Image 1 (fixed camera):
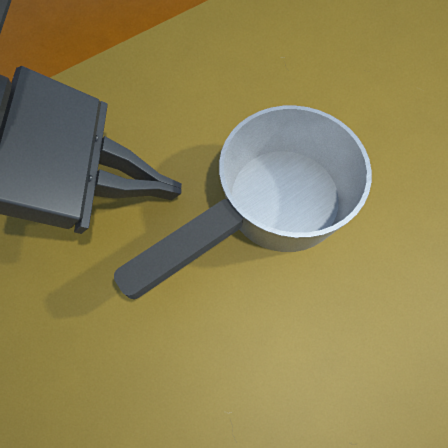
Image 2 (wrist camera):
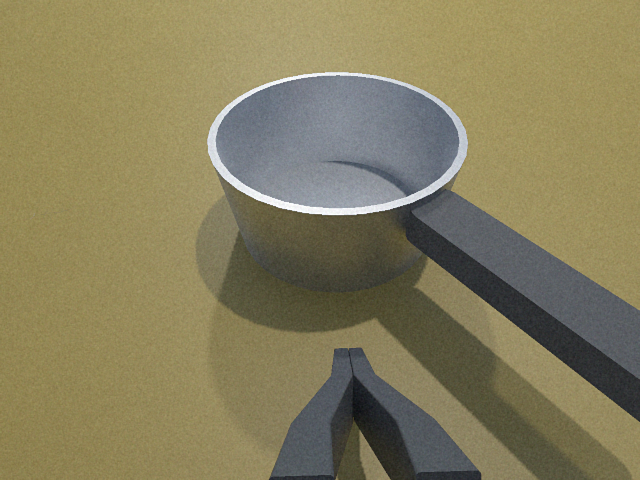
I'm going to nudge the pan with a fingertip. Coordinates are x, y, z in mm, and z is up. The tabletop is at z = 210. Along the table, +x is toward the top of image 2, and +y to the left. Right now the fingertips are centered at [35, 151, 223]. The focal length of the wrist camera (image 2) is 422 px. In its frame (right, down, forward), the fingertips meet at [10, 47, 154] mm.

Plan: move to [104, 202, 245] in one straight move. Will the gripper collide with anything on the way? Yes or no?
Yes

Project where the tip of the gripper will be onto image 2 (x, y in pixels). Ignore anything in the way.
[228, 200]

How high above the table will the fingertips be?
35 mm

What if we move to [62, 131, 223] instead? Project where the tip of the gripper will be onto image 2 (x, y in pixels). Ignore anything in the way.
[394, 307]

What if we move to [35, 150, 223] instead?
[350, 369]

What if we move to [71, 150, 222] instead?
[346, 291]

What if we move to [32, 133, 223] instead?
[400, 376]
